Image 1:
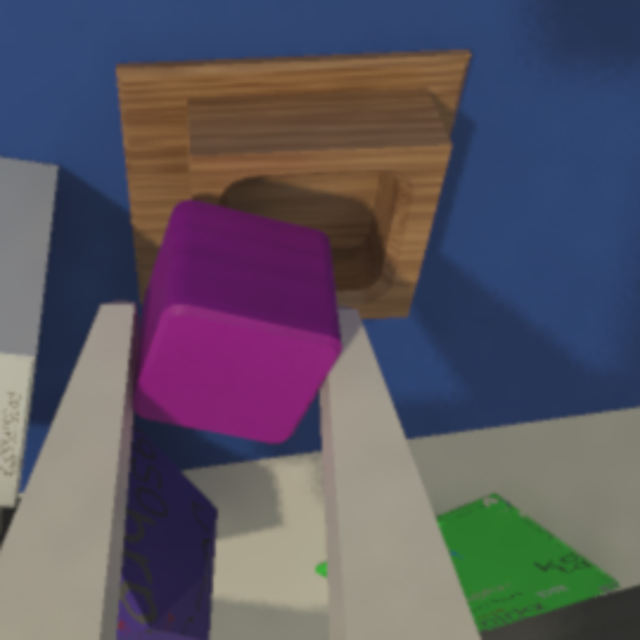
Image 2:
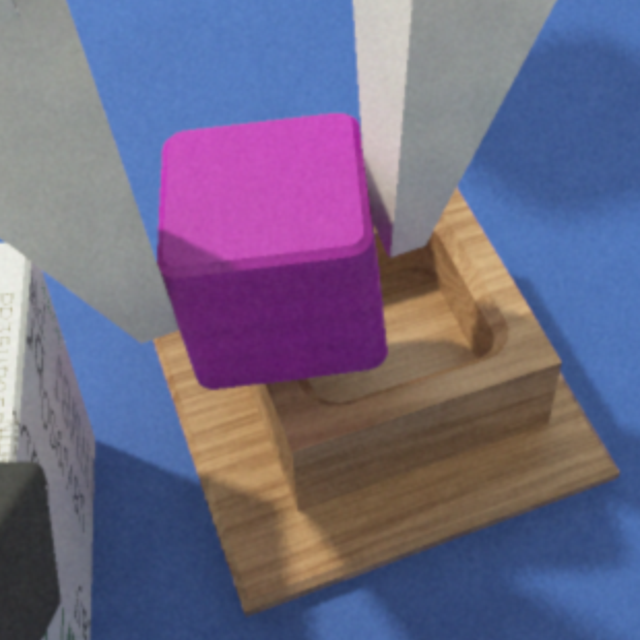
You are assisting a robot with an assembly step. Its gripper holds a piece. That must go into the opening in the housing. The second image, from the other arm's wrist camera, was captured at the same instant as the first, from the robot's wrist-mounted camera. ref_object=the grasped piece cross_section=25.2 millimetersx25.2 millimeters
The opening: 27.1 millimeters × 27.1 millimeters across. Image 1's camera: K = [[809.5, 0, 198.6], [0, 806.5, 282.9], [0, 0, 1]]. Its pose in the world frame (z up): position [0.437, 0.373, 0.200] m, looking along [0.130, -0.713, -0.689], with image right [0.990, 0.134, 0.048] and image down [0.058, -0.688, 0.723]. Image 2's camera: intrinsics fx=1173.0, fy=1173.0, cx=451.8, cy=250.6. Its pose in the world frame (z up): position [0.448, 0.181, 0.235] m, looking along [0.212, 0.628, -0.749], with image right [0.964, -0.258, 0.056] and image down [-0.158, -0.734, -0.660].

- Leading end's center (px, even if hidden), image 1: [233, 269]
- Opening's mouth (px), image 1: [310, 245]
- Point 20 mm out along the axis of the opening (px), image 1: [330, 337]
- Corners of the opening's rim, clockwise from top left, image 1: [230, 185], [405, 178], [380, 296], [228, 304]
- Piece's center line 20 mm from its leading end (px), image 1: [232, 362]
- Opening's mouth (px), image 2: [378, 299]
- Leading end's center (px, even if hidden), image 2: [290, 309]
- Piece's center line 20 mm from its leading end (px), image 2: [267, 208]
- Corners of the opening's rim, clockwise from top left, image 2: [258, 257], [429, 210], [504, 342], [320, 401]
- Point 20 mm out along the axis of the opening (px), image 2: [380, 202]
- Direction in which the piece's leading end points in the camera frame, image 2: [0.04, 0.67, 0.74]
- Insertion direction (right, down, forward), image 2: [-0.06, 0.66, 0.75]
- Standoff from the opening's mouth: 4 mm
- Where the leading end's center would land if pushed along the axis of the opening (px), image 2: [291, 328]
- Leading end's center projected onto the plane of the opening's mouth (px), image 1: [231, 251]
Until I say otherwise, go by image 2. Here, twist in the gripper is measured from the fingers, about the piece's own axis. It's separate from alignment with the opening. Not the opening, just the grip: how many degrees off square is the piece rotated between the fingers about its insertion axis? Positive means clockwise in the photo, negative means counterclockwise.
16°
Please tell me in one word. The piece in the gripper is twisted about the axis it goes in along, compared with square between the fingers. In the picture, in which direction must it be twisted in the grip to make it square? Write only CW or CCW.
CCW
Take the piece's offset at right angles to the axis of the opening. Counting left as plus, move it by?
-12 mm
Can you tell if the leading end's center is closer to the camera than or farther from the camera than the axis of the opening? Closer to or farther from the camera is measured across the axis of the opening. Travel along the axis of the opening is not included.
Closer
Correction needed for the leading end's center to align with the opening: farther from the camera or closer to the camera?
Farther
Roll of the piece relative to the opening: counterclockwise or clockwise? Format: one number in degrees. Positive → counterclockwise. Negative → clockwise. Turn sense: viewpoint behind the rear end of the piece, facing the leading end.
-16
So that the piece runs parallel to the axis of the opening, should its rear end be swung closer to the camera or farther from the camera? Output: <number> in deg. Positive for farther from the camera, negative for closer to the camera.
-1
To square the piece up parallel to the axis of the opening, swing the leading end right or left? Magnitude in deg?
Left, 6°
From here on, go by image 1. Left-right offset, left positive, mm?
13 mm
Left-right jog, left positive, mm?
-13 mm
